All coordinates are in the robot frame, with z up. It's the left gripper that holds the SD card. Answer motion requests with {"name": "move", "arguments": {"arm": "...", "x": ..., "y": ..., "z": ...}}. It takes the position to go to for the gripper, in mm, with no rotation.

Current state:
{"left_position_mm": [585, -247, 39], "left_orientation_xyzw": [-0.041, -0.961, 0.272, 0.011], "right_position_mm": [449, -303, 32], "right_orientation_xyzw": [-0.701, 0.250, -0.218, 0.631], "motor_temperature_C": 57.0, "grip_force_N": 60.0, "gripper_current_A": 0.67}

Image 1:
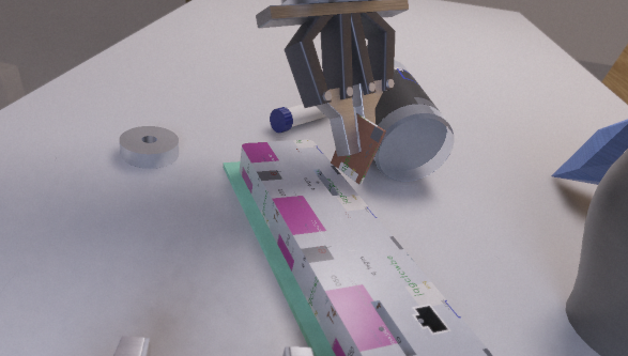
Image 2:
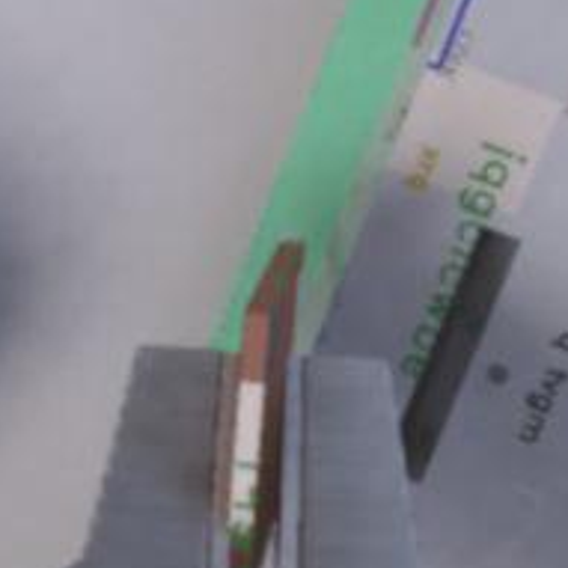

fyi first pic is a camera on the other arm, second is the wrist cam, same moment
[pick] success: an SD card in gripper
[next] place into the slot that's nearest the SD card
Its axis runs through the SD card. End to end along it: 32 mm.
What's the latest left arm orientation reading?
[-0.041, -0.961, 0.272, 0.011]

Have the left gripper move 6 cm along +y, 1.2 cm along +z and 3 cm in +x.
{"name": "move", "arguments": {"arm": "left", "x": 615, "y": -187, "z": 51}}
